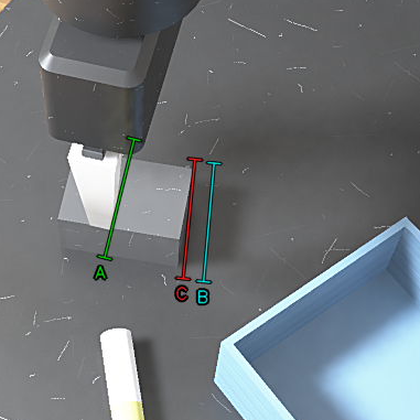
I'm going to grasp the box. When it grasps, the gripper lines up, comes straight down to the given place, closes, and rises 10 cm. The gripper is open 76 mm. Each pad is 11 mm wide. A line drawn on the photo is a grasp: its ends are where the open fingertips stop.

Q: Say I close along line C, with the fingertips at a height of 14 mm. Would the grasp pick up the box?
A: Yes.
